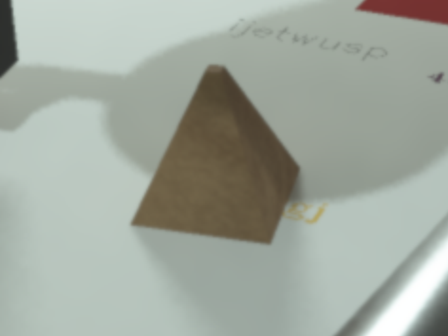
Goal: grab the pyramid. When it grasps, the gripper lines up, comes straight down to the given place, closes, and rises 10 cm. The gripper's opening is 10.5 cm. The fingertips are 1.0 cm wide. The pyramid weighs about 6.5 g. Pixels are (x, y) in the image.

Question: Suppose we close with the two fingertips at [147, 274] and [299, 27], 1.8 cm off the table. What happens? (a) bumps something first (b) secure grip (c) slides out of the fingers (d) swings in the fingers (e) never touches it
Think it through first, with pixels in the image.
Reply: Way in: clear.
The fingers overlap it by 1.3 cm from their tips.
Width at the pads: 1.4 cm
Once gripped, the pads press on it about 25° from head-on.
Weight: about 6.5 g
Center of mass: [217, 161], 0.4 cm horizontally from the middle of where it's gripped
The pads can hold that.
Answer: b
